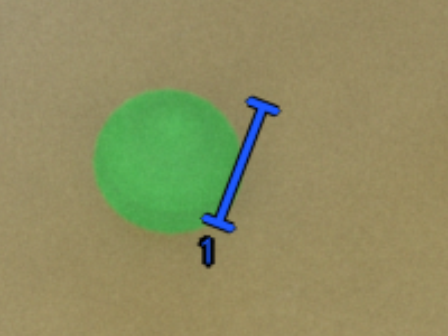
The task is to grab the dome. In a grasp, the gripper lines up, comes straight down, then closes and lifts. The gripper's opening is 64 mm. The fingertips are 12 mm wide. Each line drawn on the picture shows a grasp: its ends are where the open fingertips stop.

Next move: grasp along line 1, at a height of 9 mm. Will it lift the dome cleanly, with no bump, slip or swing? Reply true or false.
false
